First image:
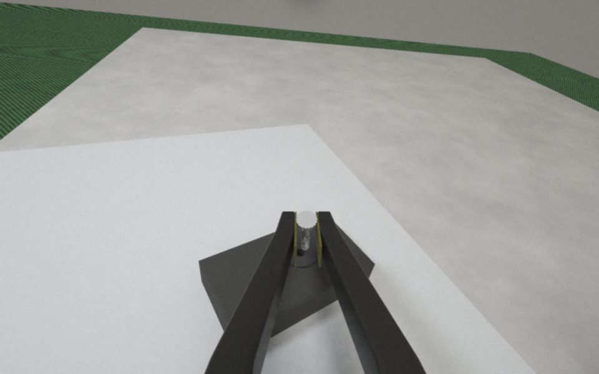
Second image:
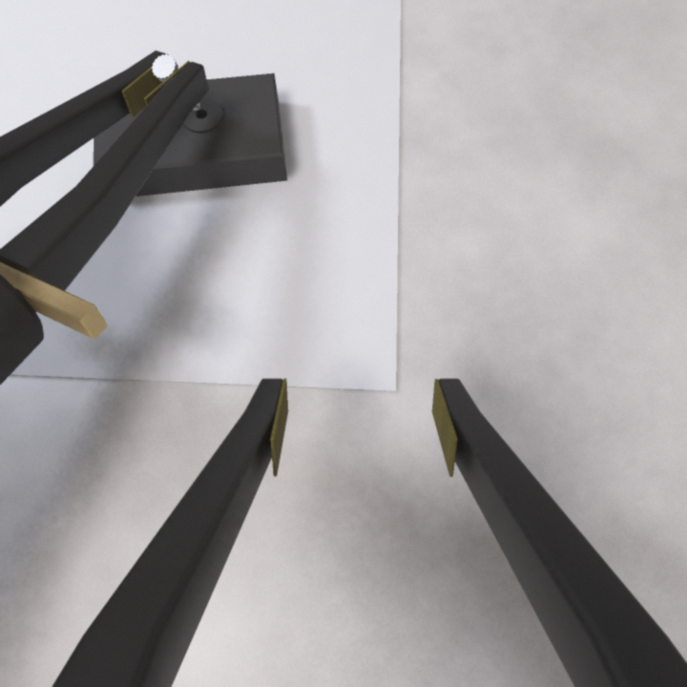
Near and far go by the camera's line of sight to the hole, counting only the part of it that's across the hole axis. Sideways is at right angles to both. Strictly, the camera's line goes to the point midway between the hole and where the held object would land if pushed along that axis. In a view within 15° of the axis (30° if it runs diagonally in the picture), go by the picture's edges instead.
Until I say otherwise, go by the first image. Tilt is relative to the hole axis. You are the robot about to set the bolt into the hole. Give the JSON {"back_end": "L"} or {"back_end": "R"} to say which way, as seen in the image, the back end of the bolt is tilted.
{"back_end": "L"}
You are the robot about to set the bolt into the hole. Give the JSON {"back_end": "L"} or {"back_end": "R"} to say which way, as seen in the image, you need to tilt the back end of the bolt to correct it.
{"back_end": "R"}
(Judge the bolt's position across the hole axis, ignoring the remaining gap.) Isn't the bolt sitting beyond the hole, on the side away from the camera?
No
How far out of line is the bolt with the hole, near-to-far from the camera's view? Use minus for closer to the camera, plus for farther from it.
-2.6 mm
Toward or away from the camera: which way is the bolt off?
Toward the camera
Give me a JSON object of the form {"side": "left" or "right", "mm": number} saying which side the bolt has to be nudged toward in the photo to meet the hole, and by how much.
{"side": "left", "mm": 2.2}
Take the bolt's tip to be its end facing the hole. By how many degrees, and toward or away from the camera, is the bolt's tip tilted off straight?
15 degrees, away from the camera.
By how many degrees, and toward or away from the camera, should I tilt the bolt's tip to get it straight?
15 degrees, toward the camera.
